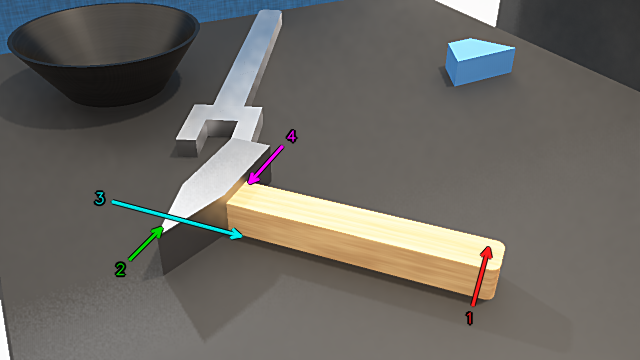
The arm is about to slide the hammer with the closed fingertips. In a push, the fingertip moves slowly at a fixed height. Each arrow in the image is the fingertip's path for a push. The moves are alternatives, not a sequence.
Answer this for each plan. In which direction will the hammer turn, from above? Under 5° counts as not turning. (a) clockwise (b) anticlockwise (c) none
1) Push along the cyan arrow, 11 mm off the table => b
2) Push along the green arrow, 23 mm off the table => c
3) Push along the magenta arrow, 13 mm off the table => c
